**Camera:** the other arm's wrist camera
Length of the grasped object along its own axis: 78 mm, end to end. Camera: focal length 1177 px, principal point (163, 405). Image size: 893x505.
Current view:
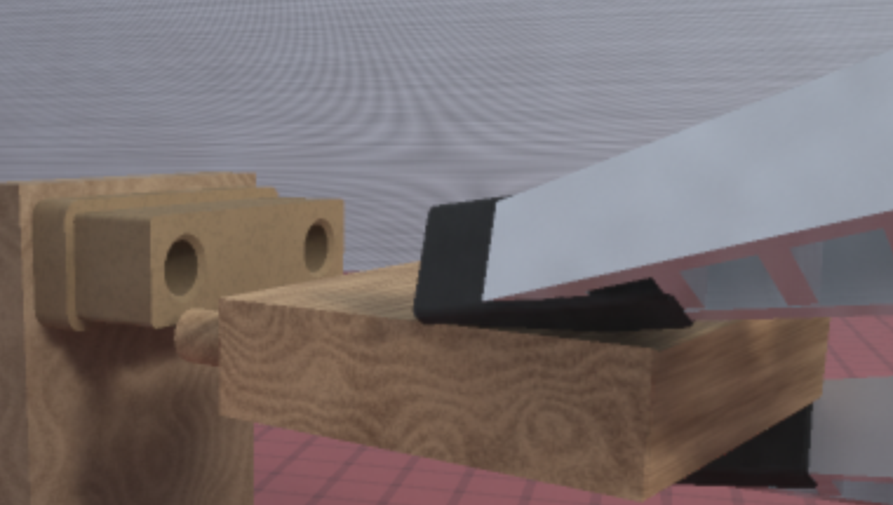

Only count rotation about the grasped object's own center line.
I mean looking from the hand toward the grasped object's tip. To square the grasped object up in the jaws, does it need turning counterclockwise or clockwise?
clockwise
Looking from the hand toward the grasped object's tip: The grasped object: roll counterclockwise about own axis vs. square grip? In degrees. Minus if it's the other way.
30
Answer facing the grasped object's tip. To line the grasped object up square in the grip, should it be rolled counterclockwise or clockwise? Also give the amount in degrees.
30 degrees counterclockwise
